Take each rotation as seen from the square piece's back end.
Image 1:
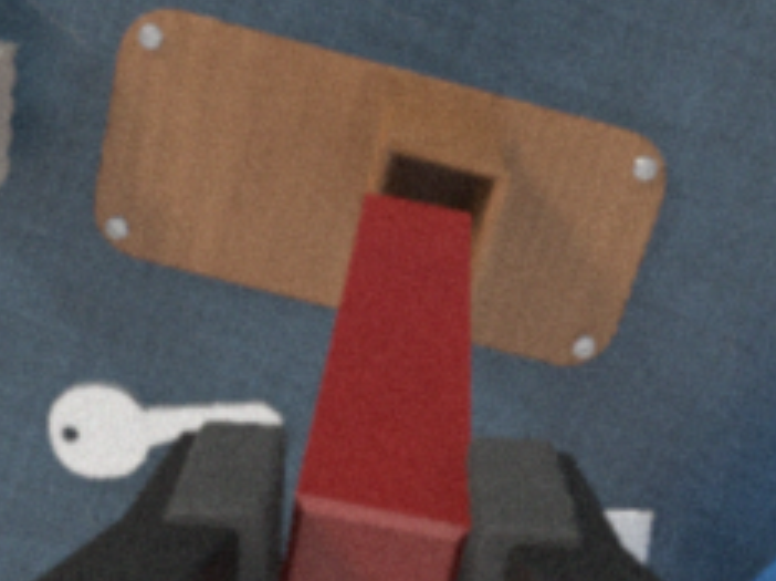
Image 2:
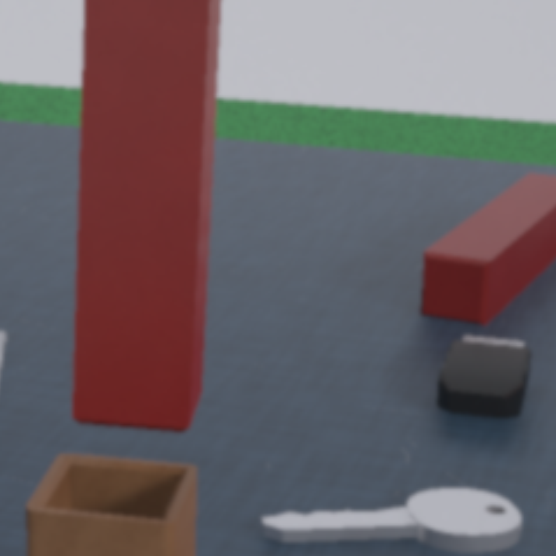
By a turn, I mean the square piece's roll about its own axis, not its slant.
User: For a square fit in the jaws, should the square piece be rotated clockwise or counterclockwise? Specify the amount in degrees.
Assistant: 8° counterclockwise
